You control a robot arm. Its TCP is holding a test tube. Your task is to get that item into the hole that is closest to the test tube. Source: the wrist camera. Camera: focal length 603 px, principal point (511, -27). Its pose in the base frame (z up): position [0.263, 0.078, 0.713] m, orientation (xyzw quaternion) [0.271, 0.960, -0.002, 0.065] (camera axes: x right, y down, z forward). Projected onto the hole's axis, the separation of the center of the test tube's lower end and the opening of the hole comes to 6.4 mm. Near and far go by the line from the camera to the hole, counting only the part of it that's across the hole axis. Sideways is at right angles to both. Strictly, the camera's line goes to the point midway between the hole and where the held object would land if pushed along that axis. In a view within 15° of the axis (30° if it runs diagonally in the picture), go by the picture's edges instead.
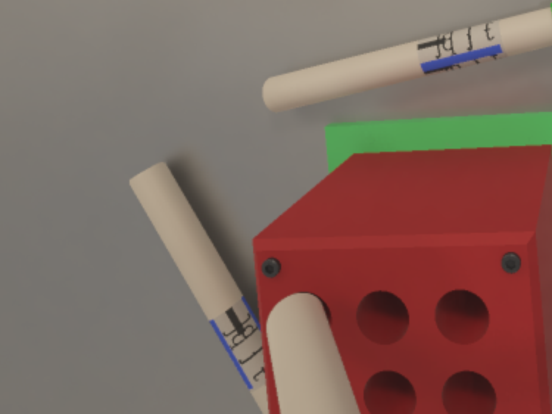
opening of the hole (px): (306, 318)
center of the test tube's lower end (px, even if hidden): (295, 318)
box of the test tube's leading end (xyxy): [268, 293, 320, 343]
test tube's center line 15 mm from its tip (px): (305, 359)
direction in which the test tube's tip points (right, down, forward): [-0.46, -0.02, 0.89]
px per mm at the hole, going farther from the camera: 4.1
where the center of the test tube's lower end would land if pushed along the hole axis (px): (308, 301)

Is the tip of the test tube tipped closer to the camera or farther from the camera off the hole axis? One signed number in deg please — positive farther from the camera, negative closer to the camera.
23.2

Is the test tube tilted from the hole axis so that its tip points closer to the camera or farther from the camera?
farther

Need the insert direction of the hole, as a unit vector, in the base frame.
[0.00, 0.00, -1.00]

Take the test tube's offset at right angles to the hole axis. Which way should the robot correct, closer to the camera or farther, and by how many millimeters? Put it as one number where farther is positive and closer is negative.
+3.5 mm

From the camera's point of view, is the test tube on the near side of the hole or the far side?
The near side.

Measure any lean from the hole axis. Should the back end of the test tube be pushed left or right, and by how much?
Left, 26.2°

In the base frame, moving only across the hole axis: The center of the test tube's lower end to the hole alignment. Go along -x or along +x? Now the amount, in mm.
2.7 mm +x

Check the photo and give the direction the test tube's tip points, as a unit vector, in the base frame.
[0.49, -0.29, -0.82]
